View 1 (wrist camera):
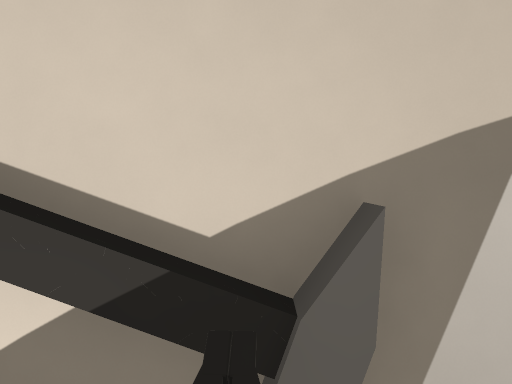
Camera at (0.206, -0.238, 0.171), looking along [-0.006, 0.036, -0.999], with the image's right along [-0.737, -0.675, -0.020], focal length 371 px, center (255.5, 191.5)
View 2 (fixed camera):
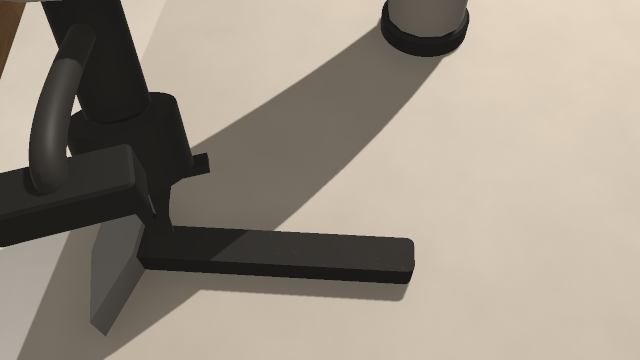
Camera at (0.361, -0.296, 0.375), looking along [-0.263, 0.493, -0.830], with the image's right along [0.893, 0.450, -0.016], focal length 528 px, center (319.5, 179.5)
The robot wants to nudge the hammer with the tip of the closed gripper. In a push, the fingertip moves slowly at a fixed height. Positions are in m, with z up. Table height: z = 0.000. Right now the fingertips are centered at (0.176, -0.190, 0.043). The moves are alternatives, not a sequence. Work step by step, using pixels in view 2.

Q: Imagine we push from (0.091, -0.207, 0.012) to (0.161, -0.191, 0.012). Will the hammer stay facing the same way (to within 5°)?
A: Center of mass: (141, 240)
Path: (71, 228) to (156, 246)
Looking along the push, its line passes 0.001 m right of the center of mass.
That leaves almost no lever to turn it.
Answer: Yes

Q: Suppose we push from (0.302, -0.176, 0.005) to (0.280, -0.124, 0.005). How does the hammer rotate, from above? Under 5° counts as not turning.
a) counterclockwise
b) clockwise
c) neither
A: Center of mass: (141, 240)
Path: (329, 313) to (333, 242)
Looking along the push, its line passes 0.147 m right of the center of mass.
Pushing on the right turns it counterclockwise.
Answer: a

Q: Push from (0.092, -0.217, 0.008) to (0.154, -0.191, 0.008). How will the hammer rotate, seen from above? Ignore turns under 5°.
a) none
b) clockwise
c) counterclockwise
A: Center of mass: (141, 240)
Path: (65, 241) to (150, 246)
Looking along the push, its line passes 0.001 m right of the center of mass.
That leaves almost no lever to turn it.
Answer: a

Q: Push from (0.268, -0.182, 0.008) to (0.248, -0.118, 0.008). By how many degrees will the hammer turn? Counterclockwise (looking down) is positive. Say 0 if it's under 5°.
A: Center of mass: (141, 240)
Path: (284, 298) to (301, 219)
Looking along the push, its line passes 0.117 m right of the center of mass.
Pushing on the right turns it counterclockwise.
Answer: 25

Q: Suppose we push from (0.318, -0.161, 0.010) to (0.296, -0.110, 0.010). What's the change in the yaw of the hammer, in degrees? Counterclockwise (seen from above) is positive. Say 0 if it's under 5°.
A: Center of mass: (141, 240)
Path: (358, 301) to (360, 233)
Looking along the push, its line passes 0.168 m right of the center of mass.
Pushing on the right turns it counterclockwise.
Answer: 15

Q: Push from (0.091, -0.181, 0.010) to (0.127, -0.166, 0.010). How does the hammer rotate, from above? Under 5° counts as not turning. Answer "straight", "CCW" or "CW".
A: Center of mass: (141, 240)
Path: (94, 204) to (141, 206)
Looking along the push, its line passes 0.032 m left of the center of mass.
Pushing on the left turns it clockwise.
Answer: CW

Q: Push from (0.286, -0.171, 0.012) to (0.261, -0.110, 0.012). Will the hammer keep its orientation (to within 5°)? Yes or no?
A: Center of mass: (141, 240)
Path: (312, 294) to (319, 215)
Looking along the push, its line passes 0.135 m right of the center of mass.
Pushing on the right turns it counterclockwise.
Answer: No

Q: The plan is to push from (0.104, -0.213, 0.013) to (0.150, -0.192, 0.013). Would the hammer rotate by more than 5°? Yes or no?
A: Center of mass: (141, 240)
Path: (78, 240) to (143, 241)
The line of the push goes through the center of mass.
That leaves almost no lever to turn it.
Answer: No
